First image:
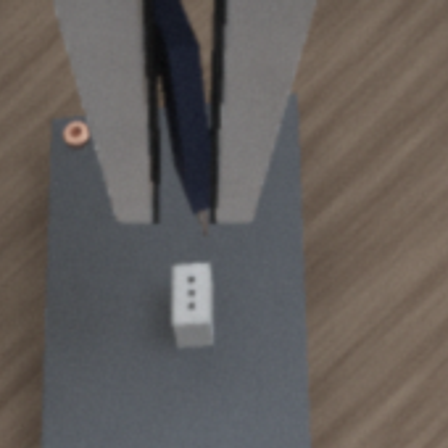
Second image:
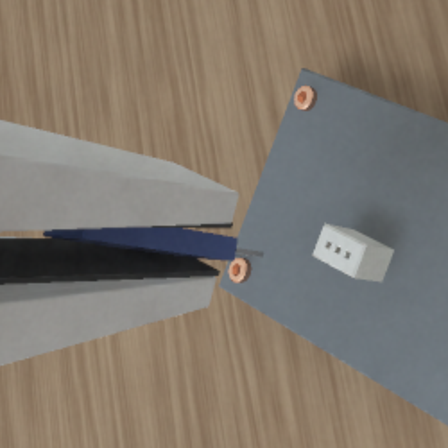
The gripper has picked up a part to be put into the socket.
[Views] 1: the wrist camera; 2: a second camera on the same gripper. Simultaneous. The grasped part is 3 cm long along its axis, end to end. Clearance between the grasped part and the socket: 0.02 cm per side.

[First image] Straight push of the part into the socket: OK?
No. Tilt the part's tail end 2 deg toward the camera, pivoting on its leading end. Twist it 18 deg clockwise, as seen from its tail end. Shift the part 3 mm left and 1 mm away from the camera. Then slide it straight in.
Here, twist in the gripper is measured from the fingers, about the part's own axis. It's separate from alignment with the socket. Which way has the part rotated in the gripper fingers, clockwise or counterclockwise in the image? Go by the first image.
Counterclockwise
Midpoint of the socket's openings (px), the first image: (191,292)
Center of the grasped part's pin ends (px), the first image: (200,220)
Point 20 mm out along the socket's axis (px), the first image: (176,206)
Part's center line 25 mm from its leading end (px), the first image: (177,58)
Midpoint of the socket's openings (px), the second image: (337,249)
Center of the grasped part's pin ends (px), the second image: (250,253)
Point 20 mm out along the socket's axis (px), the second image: (240,232)
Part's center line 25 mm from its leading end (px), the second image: (98,229)
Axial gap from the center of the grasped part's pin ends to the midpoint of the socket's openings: 17 mm
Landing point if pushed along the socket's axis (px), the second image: (330,266)
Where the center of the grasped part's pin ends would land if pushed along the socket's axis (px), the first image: (209,291)
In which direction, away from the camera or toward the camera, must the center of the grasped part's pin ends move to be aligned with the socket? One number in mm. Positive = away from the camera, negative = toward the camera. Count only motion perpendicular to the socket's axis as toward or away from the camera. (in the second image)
-1
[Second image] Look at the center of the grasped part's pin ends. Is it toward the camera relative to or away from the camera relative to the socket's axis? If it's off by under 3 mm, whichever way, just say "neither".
neither
